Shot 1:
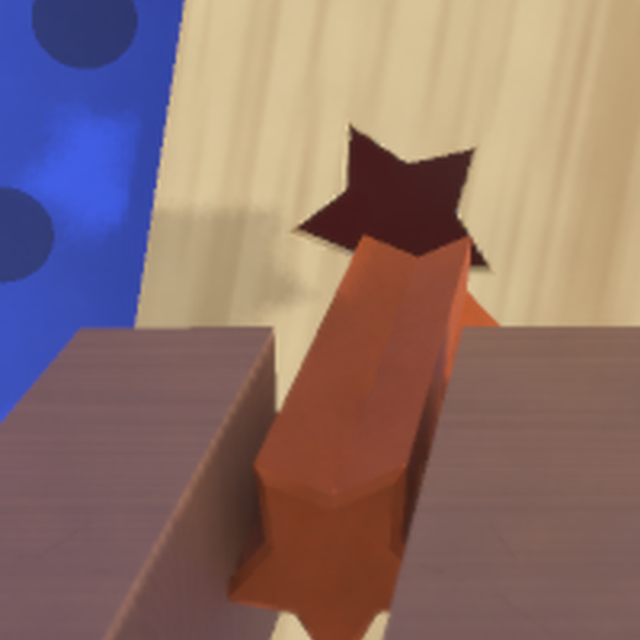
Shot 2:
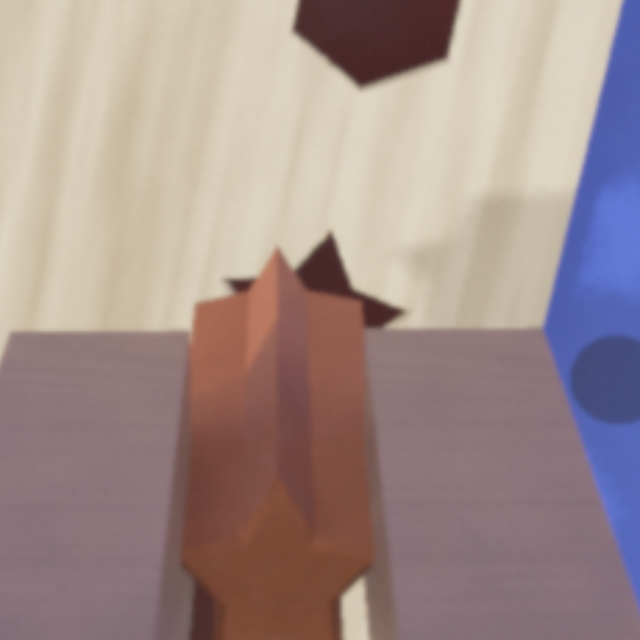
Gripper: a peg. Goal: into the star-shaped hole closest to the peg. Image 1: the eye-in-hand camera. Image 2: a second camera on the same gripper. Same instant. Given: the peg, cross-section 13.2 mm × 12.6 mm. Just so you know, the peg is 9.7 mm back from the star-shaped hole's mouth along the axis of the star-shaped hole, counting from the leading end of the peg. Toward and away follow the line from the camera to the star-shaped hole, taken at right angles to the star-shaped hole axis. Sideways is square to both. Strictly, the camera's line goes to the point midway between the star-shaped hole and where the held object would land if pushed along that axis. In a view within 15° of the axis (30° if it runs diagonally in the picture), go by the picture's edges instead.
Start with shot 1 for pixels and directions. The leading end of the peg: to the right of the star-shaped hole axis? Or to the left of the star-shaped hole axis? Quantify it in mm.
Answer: Right, 4.0 mm

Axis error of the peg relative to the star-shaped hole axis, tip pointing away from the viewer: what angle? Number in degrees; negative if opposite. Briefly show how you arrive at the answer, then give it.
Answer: If it were straight, the peg would be seen about 19° from end-on
It's seen about 19° from end-on
Its back end leans 19 - 19 = 0°
Answer: 0

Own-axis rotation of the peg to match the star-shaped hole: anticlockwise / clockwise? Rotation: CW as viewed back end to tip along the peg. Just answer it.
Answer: Clockwise

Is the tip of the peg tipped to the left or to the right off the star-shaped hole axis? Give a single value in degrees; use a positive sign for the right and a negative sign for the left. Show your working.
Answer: Tip at (420, 303)
30 mm back along its center line: (367, 460)
If it were straight, that would be at (367, 460)
The difference has a component of 0.0 px to the left
At about 16.45 px/mm, that's 0.0 / 16.45 = 0.0 mm
Its back end leans asin(0.0 / 30) = 0° that way
Answer: 0

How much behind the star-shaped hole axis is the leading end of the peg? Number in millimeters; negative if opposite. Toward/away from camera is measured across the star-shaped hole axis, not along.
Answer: 2.5

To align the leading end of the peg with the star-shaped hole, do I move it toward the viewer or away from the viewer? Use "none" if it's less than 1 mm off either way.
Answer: Toward
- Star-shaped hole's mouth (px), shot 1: (396, 220)
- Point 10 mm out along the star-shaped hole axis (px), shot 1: (380, 257)
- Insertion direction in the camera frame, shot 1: [-0.01, -0.21, 0.98]
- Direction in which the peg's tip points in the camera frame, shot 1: [-0.01, -0.21, 0.98]
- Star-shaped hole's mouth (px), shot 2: (312, 325)
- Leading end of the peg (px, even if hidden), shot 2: (277, 324)
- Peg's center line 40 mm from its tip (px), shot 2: (277, 555)
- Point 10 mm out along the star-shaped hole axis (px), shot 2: (313, 369)
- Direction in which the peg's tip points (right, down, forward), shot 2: [-0.02, -0.27, 0.96]
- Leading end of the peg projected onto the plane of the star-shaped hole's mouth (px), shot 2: (277, 284)
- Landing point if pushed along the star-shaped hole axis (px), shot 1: (433, 265)

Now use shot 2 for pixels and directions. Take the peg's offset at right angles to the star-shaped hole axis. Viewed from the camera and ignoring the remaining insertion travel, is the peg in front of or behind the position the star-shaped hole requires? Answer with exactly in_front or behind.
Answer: in_front

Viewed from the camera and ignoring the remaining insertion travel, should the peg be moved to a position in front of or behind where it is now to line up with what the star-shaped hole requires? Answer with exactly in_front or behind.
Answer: behind
